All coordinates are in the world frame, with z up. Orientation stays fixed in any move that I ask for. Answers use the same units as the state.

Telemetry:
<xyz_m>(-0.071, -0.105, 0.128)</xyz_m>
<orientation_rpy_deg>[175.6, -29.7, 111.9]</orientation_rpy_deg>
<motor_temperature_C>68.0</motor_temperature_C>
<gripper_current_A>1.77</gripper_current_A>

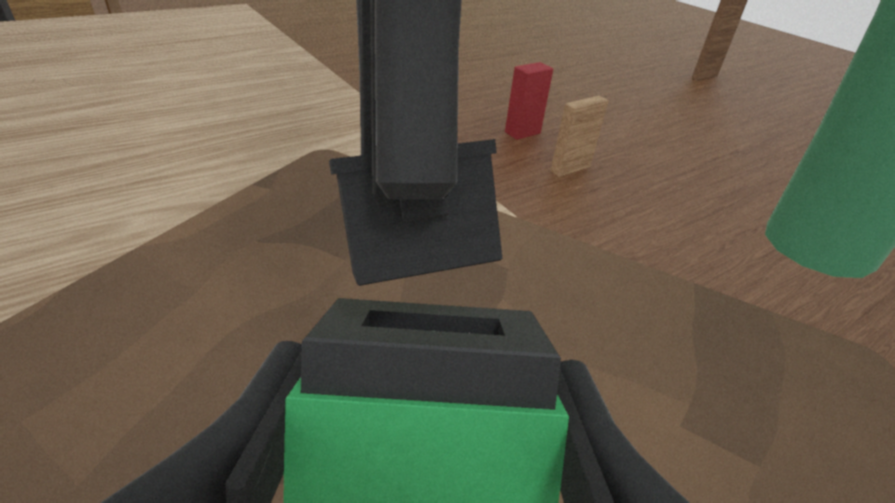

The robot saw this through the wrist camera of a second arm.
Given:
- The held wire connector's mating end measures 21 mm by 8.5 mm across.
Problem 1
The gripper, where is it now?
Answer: (-0.071, -0.105, 0.128)
